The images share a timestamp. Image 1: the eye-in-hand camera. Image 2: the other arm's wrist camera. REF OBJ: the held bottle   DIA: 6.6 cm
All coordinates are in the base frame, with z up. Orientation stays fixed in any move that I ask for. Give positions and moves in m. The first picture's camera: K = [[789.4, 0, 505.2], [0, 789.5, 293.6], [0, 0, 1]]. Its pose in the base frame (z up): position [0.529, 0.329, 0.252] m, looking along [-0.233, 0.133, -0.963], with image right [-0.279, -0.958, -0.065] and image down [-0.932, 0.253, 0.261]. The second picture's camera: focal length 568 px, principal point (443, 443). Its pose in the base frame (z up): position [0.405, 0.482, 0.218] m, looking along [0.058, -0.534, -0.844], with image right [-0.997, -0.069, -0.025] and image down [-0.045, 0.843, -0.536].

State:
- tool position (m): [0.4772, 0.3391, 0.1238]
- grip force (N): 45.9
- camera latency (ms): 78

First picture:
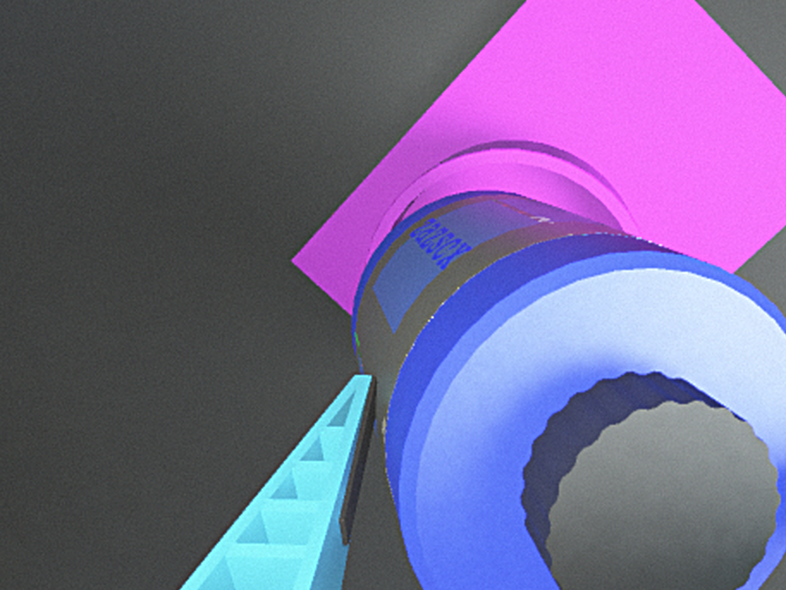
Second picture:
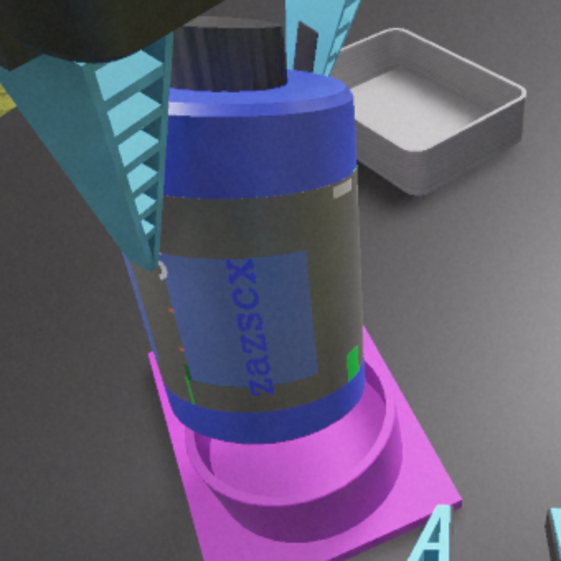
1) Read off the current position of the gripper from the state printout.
[0.4772, 0.3391, 0.1238]
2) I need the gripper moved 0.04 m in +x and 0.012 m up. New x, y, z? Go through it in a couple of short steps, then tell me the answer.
Now at [0.4772, 0.3391, 0.1238]
Move by [0.0400, 0.0000, 0.0120]
x: 0.4772 + 0.0400 = 0.5172
y: 0.3391 + 0.0000 = 0.3391
z: 0.1238 + 0.0120 = 0.1358
Final answer: [0.5172, 0.3391, 0.1358]
